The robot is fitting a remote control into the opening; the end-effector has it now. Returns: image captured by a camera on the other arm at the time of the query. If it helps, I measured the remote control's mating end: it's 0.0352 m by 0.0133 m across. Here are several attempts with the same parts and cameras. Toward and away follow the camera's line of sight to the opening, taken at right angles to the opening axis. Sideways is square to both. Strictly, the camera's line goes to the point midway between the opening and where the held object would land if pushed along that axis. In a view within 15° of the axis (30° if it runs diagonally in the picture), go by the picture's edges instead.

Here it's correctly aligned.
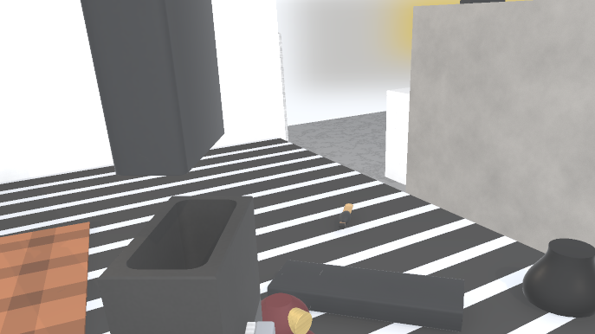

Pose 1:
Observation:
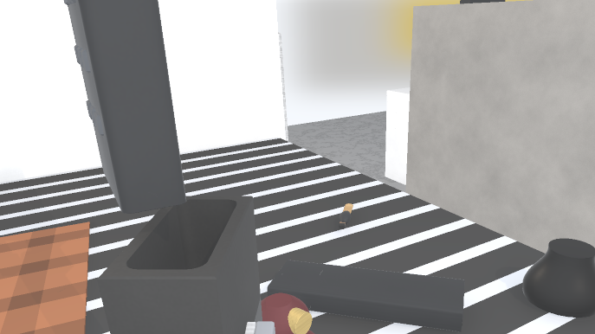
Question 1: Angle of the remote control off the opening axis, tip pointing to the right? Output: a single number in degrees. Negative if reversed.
0
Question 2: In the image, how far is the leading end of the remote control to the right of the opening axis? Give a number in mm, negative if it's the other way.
-9.0
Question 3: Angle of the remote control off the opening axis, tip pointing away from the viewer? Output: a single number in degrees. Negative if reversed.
0
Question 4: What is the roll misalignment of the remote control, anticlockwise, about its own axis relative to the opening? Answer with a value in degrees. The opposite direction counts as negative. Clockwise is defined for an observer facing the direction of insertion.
30
